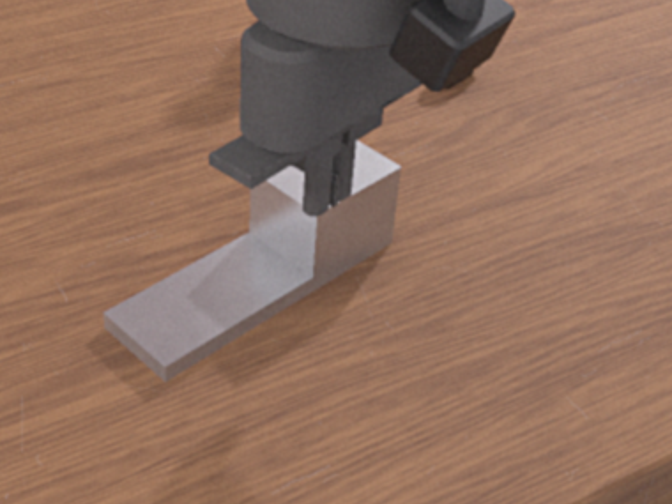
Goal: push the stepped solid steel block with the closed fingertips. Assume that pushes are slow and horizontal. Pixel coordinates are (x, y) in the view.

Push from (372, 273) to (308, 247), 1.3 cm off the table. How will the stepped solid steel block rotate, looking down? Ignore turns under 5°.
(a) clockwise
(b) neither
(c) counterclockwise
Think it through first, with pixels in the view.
In the view, it goes mostly left.
The center of mass is at (298, 229). Projected to the push's height, it's at (297, 239).
The push's line passes through the center of mass.
Pushing left, through the center of mass, slides it with almost no turn.
Answer: b
